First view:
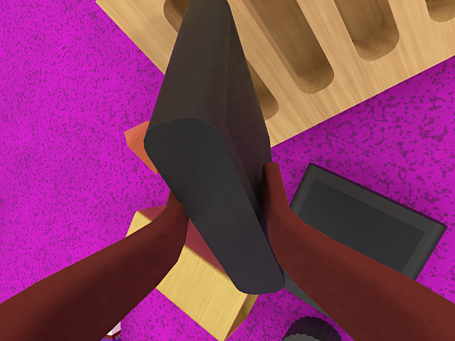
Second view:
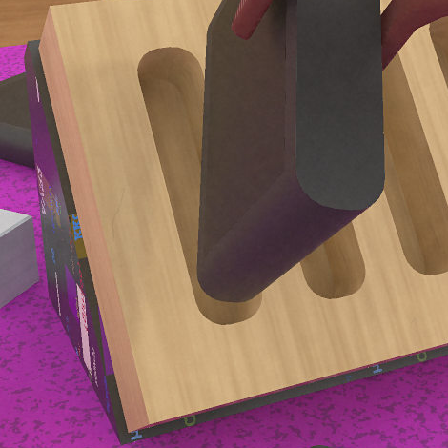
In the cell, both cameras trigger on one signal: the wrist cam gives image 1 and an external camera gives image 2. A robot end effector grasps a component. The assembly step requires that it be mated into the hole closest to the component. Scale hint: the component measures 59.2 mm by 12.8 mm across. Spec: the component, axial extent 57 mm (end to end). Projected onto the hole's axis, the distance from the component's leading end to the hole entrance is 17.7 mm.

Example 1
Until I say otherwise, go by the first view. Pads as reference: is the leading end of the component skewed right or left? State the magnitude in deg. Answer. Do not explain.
right, 1°
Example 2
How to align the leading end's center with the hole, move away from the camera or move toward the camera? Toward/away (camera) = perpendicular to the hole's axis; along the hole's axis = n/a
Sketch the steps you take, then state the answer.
The first view: leading end at [234, 87], hole at [227, 65]
The second view: leading end at [234, 151], hole at [198, 180]
Let g be the gap along the axis, d the offset away from the first view's camera, and s the offset to the right in the first view
s ≈ 2.1 mm
In the first view it looks 7.0 mm out along the axis: 0.47 g + 0.88 d - 0.02 s = 7.0
In the second view it looks 8.7 mm out along the axis: 0.39 g - 0.88 d + 0.29 s = 8.7
Solving: g = 17.6 mm, d = -1.4 mm
So: away
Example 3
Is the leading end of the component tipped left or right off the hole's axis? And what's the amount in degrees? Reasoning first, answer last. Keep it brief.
Leading end at [234, 87]
50 mm back along its center line: [231, 205]
If it were straight, that would be at [237, 207]
The difference has a component of 5.6 px left
At about 4.48 px/mm, that's 5.6 / 4.48 = 1.2 mm
Its back end leans asin(1.2 / 50) = 1° that way, so its leading end points right
So: right, 1°
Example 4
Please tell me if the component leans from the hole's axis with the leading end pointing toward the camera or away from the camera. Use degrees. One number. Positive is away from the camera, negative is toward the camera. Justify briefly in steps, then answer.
Leading end at [234, 87]
50 mm back along its center line: [231, 205]
If it were straight, that would be at [237, 207]
The difference has a component of 2.5 px toward the camera
At about 2.76 px/mm, that's 2.5 / 2.76 = 0.9 mm
Its back end leans asin(0.9 / 50) = 1° that way, so its leading end points away from the camera
So: 1
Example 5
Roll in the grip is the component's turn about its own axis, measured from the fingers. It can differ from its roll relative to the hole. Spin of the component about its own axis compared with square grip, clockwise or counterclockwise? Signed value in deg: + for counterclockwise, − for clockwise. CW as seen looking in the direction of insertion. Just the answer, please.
18
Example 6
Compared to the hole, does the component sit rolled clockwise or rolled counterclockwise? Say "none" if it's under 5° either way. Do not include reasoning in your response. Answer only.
clockwise
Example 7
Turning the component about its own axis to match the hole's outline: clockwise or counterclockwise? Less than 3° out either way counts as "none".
counterclockwise
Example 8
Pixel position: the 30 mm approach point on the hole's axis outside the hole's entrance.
[227, 113]
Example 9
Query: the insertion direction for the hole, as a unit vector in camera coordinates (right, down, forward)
[0.00, -0.72, 0.70]
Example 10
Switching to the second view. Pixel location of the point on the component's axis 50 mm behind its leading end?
[322, 35]
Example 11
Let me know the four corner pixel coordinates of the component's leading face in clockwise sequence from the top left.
[207, 10], [268, 20], [263, 304], [195, 299]
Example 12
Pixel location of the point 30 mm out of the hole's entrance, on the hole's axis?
[240, 131]
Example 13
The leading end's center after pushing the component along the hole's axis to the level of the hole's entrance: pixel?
[210, 178]
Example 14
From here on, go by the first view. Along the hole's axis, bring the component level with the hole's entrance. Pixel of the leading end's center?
[233, 61]
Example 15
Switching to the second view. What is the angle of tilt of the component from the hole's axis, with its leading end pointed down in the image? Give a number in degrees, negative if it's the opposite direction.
1
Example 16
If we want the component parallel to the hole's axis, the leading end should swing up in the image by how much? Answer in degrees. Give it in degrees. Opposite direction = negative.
1
